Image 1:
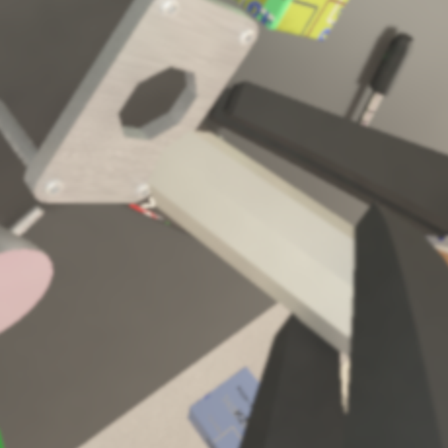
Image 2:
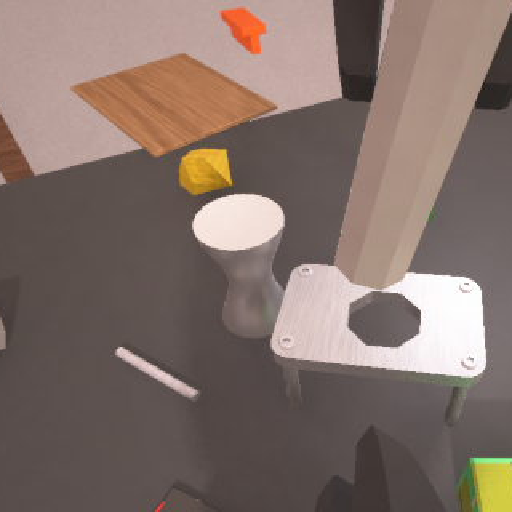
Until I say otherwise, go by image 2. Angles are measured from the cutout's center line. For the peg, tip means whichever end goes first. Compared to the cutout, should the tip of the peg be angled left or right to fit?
Right.

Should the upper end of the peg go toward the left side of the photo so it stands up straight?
Yes

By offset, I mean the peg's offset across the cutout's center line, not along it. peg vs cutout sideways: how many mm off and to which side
5.9 mm, left

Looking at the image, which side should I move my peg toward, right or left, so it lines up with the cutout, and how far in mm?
Right, 5.9 mm

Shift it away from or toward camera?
Toward
